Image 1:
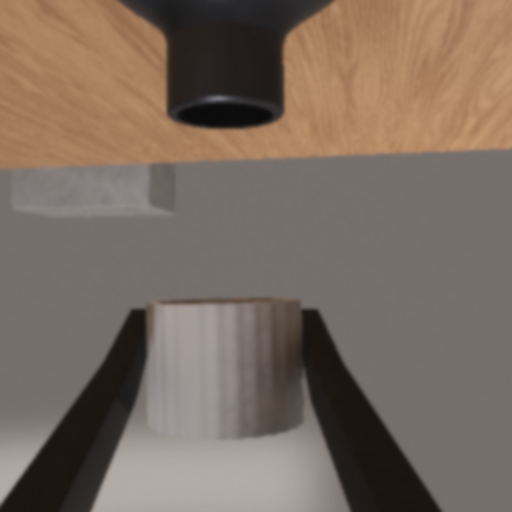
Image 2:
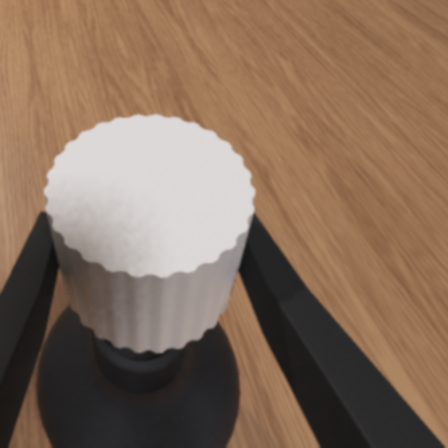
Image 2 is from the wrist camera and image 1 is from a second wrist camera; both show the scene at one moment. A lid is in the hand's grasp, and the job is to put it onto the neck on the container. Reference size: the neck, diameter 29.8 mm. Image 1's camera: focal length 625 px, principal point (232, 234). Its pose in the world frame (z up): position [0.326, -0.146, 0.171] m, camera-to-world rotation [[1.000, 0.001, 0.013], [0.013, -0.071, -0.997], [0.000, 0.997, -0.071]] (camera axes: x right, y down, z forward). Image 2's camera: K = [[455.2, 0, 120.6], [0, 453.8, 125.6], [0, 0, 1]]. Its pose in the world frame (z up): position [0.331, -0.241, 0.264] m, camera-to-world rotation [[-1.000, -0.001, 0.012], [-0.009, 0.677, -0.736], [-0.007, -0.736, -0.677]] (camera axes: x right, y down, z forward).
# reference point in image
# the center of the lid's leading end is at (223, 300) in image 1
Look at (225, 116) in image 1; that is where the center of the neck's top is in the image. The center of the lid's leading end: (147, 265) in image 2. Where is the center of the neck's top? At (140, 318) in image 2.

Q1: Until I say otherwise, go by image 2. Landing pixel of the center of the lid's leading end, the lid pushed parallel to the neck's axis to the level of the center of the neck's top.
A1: (142, 351)

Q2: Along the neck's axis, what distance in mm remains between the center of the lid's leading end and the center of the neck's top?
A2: 46.0 mm

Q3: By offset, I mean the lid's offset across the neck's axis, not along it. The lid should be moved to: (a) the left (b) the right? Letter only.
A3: a

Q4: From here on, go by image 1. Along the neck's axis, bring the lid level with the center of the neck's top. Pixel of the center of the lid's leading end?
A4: (223, 105)

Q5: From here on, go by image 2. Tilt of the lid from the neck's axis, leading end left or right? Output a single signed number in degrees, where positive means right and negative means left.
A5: +1

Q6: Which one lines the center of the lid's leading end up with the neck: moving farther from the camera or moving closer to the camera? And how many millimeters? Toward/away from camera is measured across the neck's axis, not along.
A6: farther, 9.6 mm

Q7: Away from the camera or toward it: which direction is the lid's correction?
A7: Away from the camera.

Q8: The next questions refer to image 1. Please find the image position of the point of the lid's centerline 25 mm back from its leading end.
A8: (226, 410)

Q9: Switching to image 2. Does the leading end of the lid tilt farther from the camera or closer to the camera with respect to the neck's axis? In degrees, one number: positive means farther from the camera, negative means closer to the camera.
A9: 0

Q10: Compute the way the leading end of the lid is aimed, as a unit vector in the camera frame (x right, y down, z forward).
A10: [0.03, 0.74, 0.67]

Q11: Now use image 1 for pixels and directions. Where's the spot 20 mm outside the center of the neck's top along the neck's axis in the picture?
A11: (225, 194)

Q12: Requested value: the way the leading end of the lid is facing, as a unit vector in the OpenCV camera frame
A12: [-0.02, -1.00, 0.07]
